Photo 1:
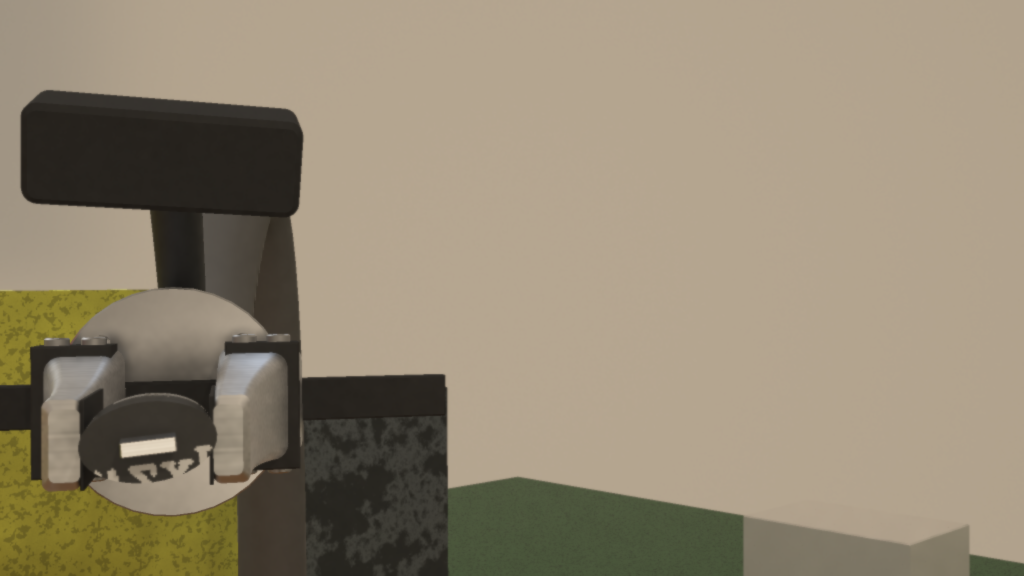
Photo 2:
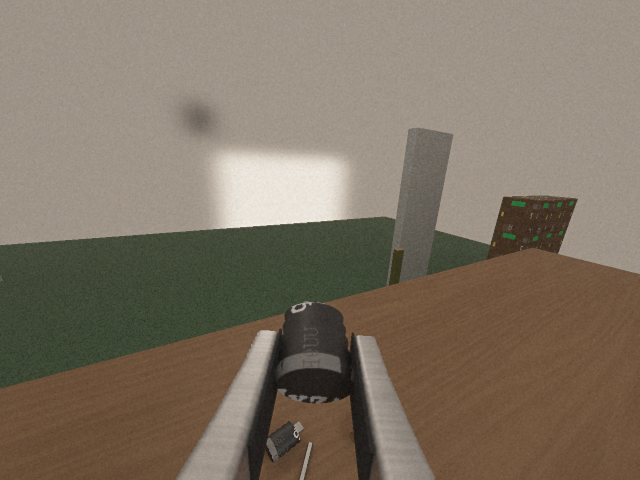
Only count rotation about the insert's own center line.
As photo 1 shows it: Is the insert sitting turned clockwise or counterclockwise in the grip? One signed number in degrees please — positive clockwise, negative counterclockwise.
-5
